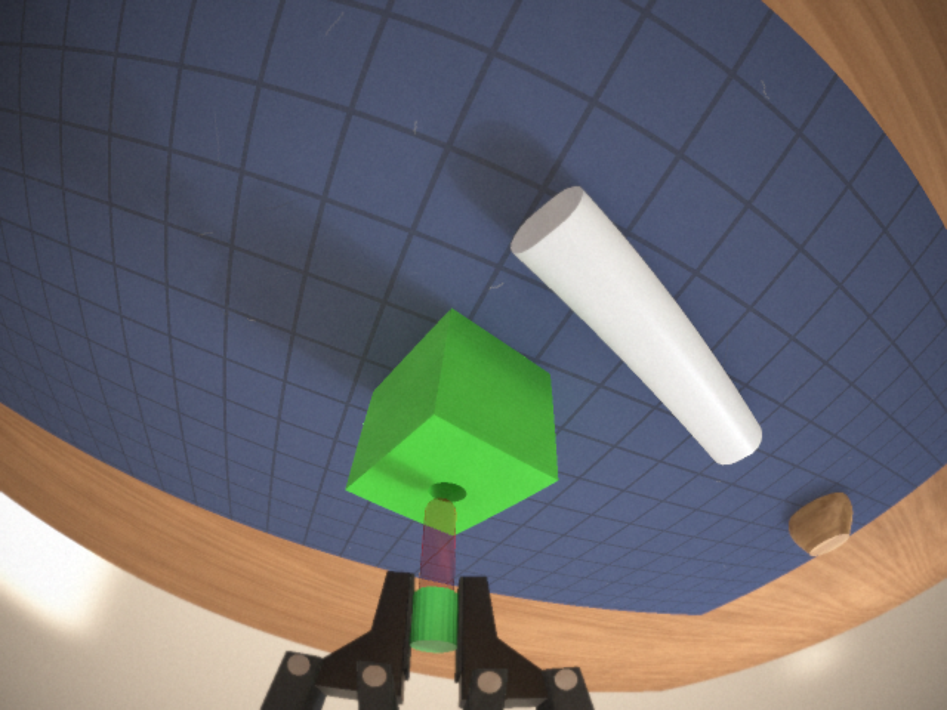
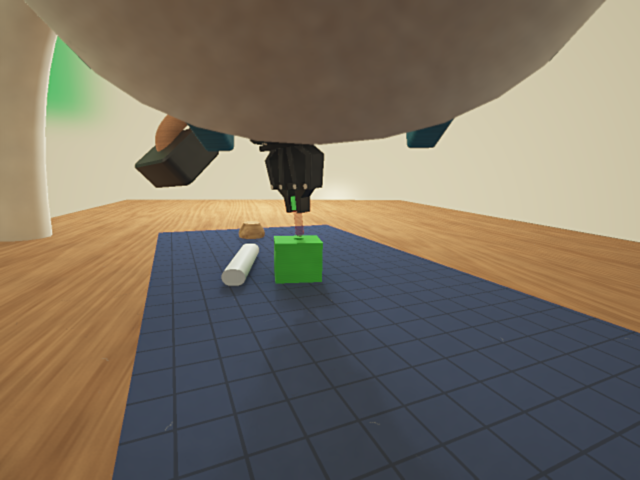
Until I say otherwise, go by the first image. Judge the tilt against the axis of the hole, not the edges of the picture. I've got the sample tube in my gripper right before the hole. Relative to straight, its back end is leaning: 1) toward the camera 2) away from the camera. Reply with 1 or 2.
1
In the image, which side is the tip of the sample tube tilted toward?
Left
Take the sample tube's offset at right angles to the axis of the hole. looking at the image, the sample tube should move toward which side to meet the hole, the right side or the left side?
the right side
